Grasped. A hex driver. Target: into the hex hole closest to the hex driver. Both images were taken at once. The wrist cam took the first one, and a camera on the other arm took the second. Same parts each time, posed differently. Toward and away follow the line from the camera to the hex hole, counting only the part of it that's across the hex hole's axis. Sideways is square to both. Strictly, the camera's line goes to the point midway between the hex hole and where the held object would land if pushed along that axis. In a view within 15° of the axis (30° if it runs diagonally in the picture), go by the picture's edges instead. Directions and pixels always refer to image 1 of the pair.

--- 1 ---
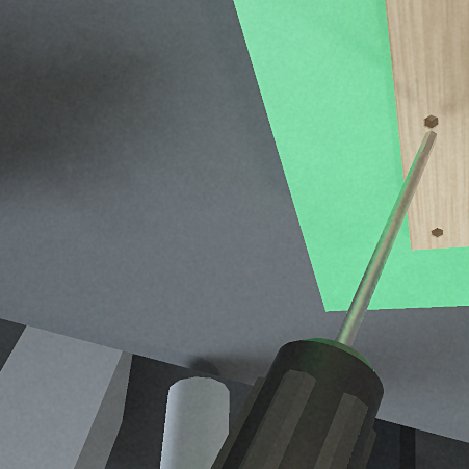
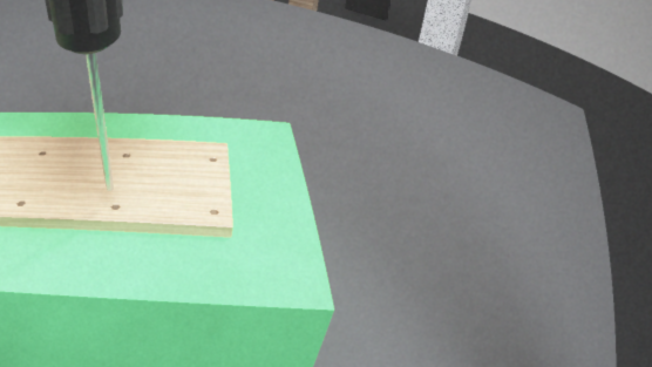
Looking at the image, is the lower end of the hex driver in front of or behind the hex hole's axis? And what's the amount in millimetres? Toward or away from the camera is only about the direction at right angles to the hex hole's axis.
In front, 2.0 mm

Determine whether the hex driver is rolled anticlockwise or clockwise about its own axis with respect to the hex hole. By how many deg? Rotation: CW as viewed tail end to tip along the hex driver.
Clockwise, 4°

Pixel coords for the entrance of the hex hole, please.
(431, 122)

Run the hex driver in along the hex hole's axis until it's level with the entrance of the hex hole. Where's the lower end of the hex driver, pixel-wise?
(430, 116)

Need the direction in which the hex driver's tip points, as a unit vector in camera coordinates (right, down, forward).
[0.34, -0.73, 0.60]

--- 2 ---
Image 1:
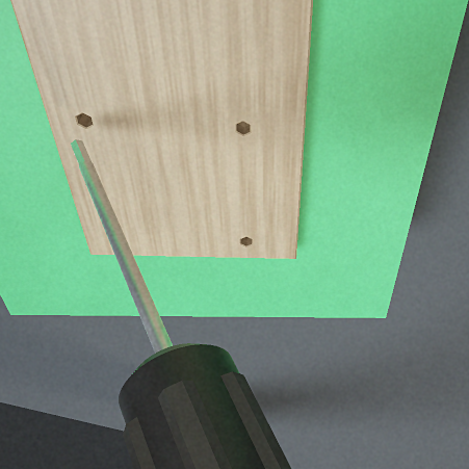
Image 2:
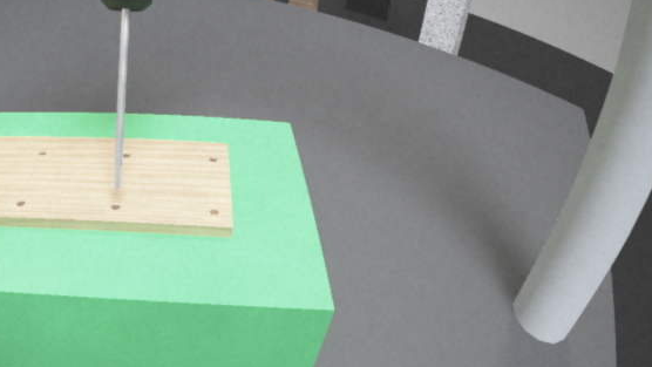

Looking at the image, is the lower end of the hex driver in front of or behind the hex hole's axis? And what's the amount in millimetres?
Behind, 1.0 mm

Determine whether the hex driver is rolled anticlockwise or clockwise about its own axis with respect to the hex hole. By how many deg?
Anticlockwise, 3°

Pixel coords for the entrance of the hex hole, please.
(84, 120)

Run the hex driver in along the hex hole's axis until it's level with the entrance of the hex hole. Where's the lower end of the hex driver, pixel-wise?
(85, 124)

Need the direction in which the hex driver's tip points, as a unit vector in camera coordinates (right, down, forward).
[-0.48, -0.69, 0.54]

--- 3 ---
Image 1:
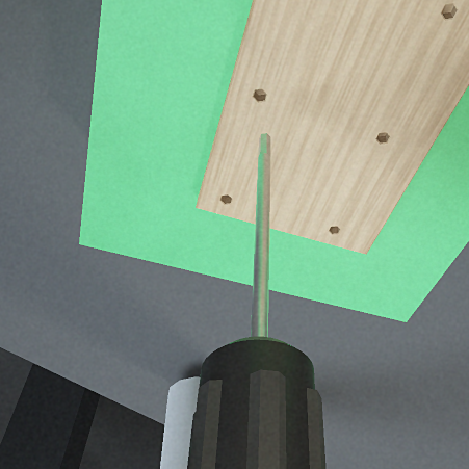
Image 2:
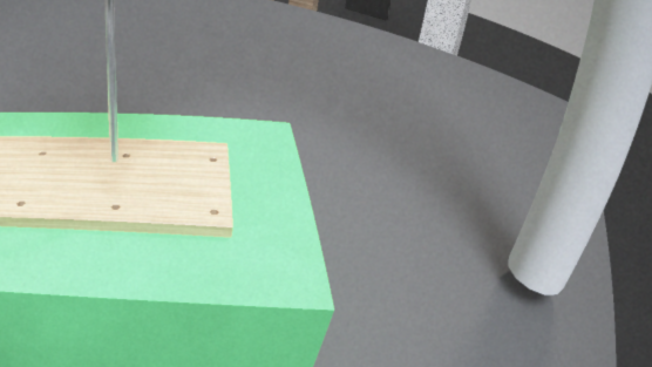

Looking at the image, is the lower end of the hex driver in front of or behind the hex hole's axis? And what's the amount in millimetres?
Behind, 0.6 mm

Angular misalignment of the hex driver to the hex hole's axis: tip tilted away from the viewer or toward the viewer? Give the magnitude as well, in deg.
0°

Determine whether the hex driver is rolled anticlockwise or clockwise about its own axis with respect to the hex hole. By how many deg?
Clockwise, 2°

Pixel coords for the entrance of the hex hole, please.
(260, 95)

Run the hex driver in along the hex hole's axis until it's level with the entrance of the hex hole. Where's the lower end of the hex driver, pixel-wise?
(268, 98)

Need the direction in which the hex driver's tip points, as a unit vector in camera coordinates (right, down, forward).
[-0.07, -0.74, 0.67]

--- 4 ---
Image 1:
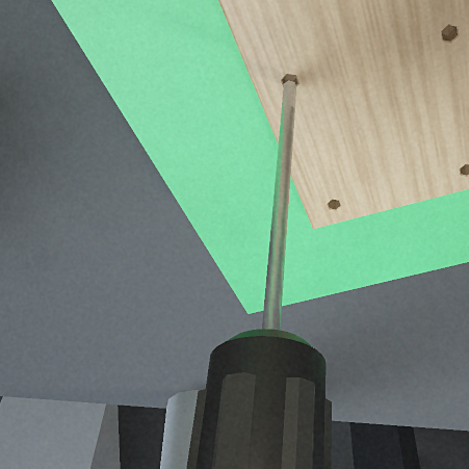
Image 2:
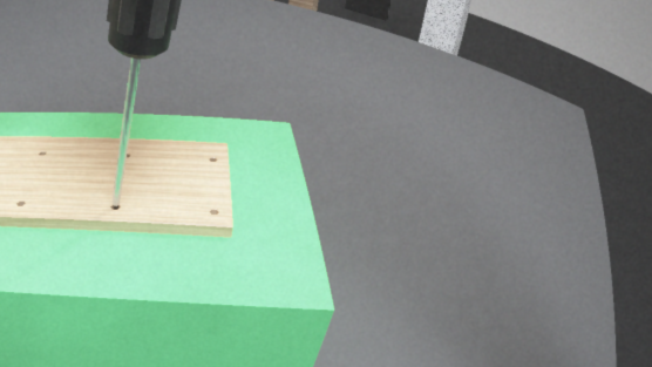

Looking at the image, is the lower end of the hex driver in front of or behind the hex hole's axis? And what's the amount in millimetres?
Behind, 0.2 mm

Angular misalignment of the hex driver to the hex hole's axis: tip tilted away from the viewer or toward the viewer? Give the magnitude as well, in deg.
Toward, 10°

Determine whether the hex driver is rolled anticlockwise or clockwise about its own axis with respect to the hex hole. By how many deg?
Clockwise, 4°

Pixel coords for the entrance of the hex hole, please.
(289, 81)

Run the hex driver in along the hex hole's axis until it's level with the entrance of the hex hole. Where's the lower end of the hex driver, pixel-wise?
(290, 82)

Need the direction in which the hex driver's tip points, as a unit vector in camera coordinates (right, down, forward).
[0.01, -0.84, 0.55]
